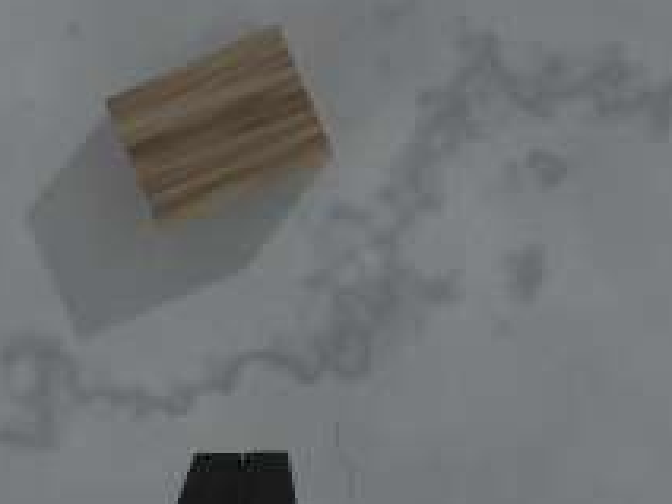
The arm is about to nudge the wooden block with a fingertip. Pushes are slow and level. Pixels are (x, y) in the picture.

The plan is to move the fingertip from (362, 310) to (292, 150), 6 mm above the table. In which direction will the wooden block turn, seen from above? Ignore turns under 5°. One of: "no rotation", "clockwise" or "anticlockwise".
anticlockwise
